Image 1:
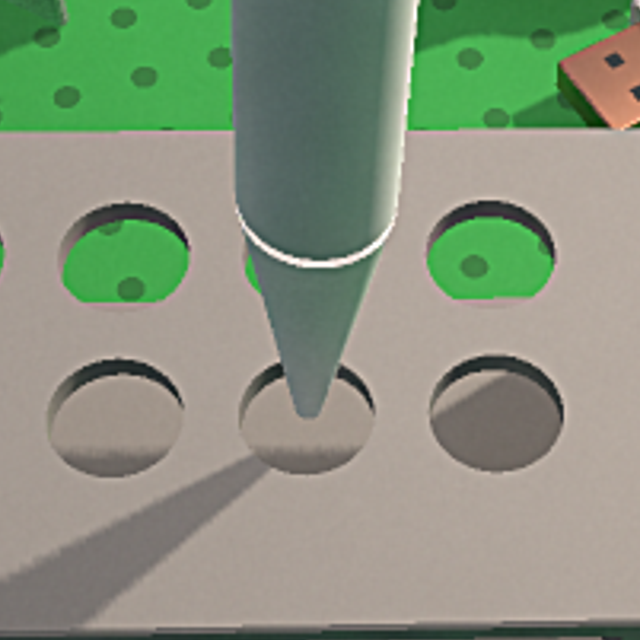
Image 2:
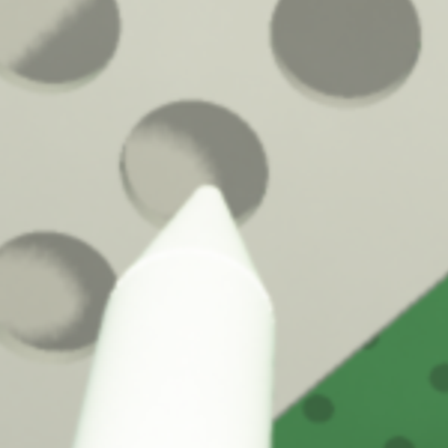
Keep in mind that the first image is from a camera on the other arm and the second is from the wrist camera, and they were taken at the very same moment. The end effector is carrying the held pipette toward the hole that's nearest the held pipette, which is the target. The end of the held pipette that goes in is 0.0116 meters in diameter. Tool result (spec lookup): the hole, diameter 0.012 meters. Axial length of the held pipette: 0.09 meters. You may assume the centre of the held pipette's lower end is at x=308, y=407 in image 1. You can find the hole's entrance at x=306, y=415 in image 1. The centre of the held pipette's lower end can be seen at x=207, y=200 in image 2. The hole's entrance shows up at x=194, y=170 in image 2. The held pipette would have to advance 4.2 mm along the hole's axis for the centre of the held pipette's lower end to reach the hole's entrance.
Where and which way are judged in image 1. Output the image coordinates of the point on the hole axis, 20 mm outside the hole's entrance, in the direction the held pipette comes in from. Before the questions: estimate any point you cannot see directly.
x=291, y=289
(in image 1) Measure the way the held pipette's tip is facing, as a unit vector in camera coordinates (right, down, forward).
[-0.12, 0.42, 0.90]
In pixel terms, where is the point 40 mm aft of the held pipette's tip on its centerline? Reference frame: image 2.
x=182, y=383
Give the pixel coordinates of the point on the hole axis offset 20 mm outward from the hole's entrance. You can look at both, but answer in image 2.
x=167, y=262
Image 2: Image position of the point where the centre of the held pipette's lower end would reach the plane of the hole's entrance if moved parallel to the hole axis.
x=212, y=181
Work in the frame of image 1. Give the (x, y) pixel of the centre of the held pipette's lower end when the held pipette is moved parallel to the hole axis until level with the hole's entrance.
x=311, y=431
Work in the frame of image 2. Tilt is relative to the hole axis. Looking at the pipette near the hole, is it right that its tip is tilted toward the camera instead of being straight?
No
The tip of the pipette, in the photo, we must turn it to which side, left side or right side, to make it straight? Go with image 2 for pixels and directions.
right
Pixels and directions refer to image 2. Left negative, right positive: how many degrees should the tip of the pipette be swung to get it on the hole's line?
2°
